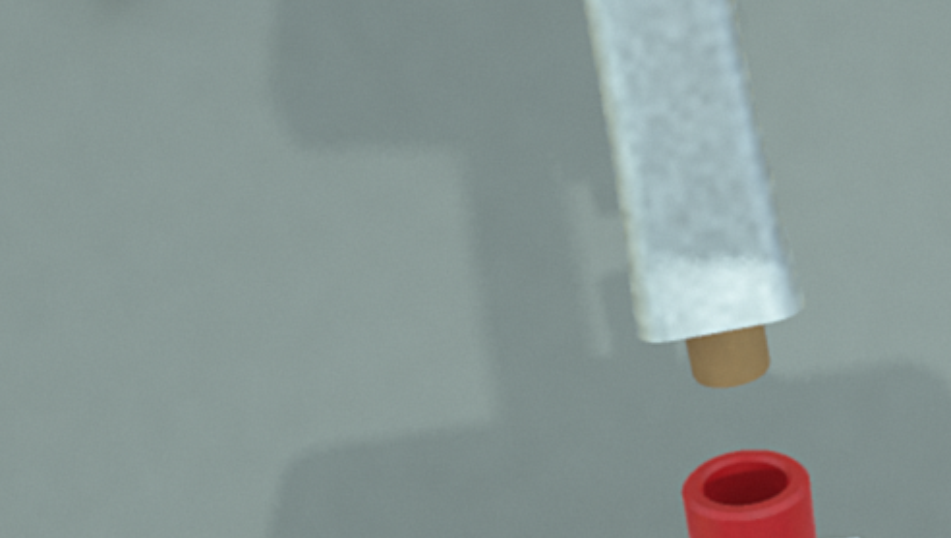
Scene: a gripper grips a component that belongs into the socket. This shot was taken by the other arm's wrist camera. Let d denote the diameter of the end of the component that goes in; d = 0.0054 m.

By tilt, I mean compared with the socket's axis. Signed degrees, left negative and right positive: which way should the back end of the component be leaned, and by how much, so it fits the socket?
+3°
